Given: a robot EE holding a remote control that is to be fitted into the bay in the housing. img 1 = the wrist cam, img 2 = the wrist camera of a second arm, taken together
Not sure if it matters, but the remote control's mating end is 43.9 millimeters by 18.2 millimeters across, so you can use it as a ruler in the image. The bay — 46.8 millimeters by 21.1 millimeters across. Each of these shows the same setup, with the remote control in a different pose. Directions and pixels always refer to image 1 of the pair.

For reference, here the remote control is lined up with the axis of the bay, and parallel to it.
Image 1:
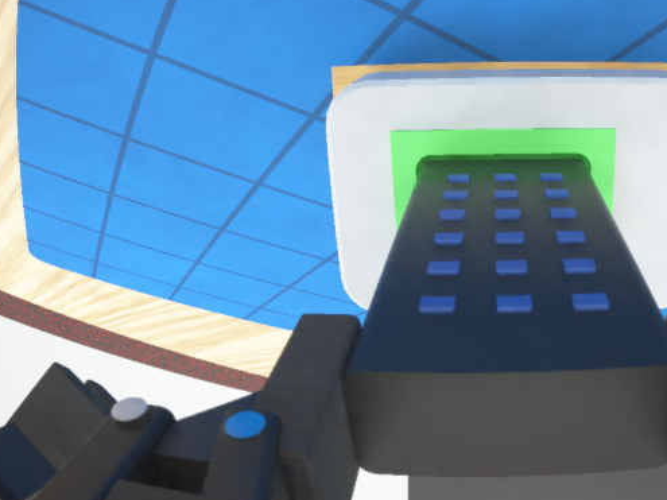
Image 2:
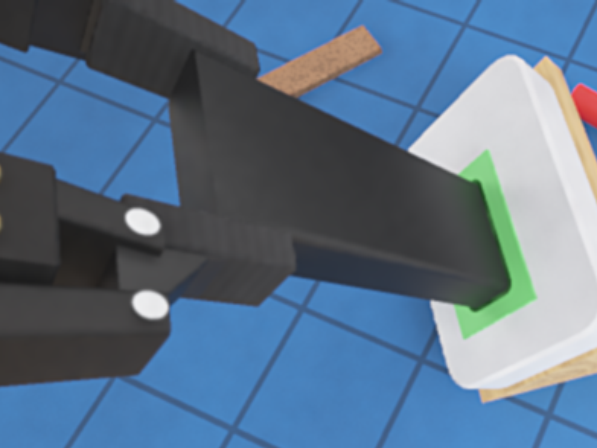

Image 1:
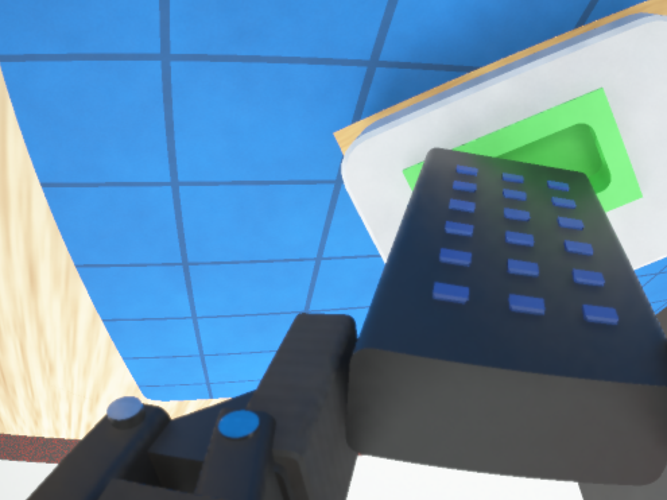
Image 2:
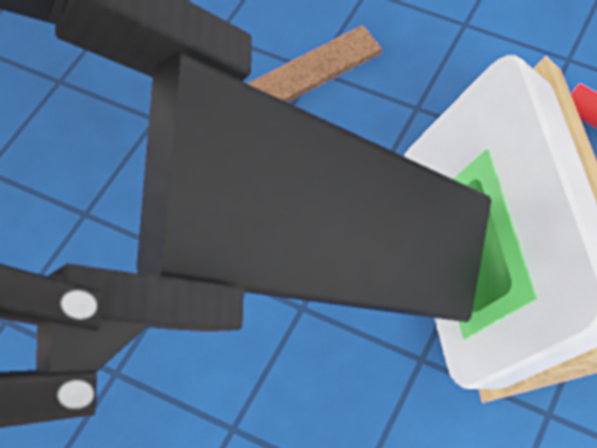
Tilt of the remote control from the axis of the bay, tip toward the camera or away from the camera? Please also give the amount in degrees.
0.0°

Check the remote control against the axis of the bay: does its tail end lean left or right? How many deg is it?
0.0°

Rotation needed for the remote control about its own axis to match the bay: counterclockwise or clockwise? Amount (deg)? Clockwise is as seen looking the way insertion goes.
Counterclockwise, 33.2°

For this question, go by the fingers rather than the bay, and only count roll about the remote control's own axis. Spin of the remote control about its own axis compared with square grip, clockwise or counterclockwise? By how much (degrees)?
Clockwise, 10.8°
